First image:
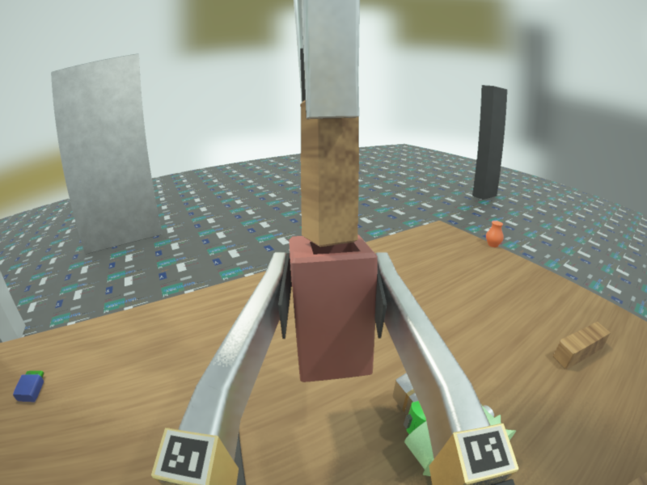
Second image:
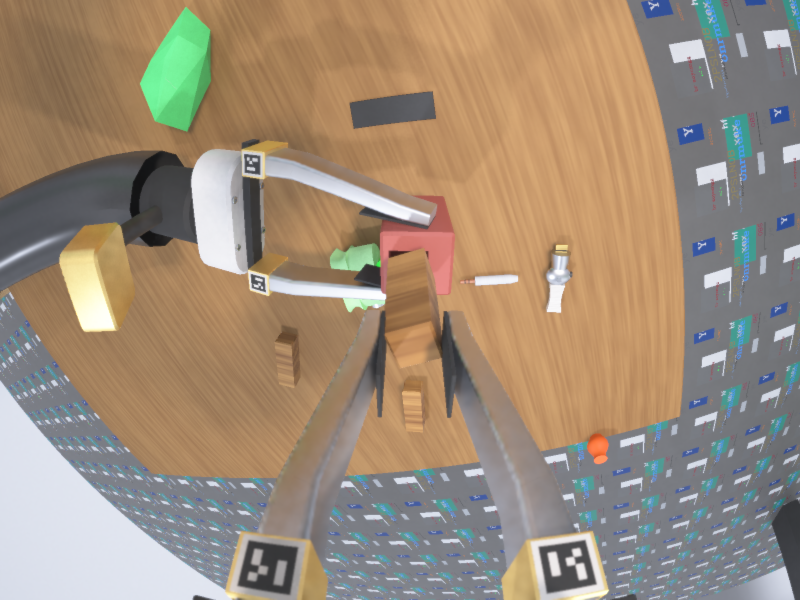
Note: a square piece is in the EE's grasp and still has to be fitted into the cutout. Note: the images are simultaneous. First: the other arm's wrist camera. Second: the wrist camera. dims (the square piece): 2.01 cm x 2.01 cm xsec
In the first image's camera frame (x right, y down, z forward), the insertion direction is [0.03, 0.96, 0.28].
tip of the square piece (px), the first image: x=329, y=239
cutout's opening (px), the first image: x=333, y=246
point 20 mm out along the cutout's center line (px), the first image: x=332, y=205
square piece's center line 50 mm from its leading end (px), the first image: x=328, y=135
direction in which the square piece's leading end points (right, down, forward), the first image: [0.00, 0.96, 0.27]
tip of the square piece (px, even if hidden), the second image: x=411, y=267
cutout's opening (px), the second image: x=408, y=268
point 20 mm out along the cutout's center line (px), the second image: x=408, y=286
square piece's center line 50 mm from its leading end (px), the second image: x=413, y=323
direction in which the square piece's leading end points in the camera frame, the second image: [0.01, -0.55, 0.83]
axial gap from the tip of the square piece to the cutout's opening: 3 mm
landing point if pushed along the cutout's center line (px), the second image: x=411, y=265
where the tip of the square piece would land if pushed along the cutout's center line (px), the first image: x=329, y=245

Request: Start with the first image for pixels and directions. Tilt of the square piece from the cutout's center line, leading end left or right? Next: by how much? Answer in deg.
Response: left, 2°

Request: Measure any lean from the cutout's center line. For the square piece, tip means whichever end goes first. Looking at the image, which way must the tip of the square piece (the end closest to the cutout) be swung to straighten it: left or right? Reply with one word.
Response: right

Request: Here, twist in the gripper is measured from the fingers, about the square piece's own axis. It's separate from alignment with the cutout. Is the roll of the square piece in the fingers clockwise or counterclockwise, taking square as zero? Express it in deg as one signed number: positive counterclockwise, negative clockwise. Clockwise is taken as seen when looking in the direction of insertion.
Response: 19

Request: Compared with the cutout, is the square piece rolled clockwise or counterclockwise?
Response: counterclockwise

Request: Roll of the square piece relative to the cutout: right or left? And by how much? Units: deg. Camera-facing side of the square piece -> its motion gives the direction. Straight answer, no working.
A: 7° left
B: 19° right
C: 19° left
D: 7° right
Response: B

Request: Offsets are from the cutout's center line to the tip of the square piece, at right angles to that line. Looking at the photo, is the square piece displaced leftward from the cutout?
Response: Yes

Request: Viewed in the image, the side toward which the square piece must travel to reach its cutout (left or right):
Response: Right

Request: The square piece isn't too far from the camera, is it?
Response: Yes, it is.

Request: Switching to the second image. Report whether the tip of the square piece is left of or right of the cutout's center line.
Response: right

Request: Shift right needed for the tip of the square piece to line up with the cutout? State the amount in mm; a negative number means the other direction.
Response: -2
